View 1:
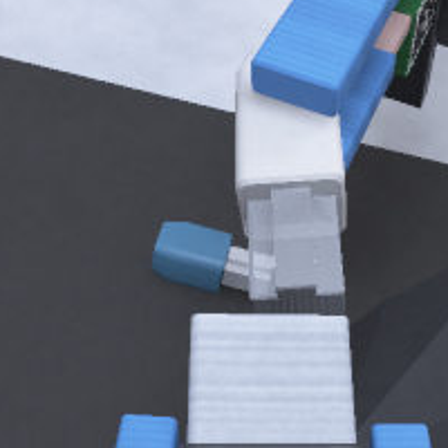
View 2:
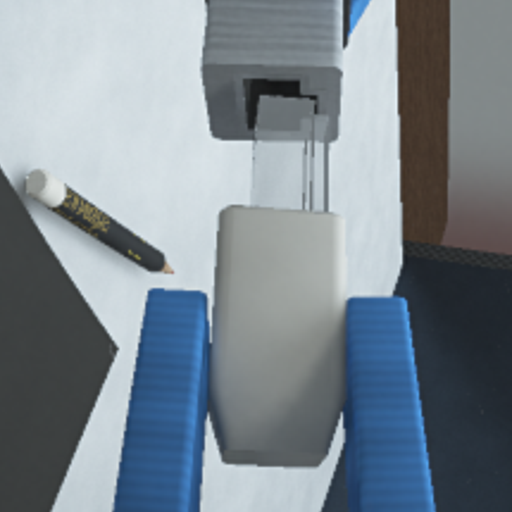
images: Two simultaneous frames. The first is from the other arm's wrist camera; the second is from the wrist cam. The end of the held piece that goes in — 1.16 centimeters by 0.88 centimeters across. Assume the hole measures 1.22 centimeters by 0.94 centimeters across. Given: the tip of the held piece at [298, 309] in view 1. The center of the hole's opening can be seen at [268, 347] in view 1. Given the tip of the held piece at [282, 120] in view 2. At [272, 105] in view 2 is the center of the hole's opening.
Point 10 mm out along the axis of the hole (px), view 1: [267, 278]
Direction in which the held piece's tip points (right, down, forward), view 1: [0.11, 0.77, -0.63]
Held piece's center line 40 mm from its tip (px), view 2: [273, 445]
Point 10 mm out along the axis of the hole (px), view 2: [269, 173]
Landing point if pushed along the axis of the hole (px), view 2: [284, 89]
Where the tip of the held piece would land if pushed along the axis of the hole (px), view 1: [299, 342]
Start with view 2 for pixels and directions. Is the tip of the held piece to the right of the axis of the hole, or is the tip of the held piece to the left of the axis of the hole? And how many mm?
Right, 1.4 mm
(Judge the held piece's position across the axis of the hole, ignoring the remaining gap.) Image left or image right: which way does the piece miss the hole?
Image right
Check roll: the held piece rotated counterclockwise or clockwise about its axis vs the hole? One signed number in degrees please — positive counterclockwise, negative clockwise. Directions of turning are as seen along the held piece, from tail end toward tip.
-6
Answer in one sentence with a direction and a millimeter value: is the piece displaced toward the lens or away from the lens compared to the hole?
It is displaced 3.9 mm toward the lens.
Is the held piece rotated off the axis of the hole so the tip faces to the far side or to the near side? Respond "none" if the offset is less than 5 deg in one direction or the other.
none
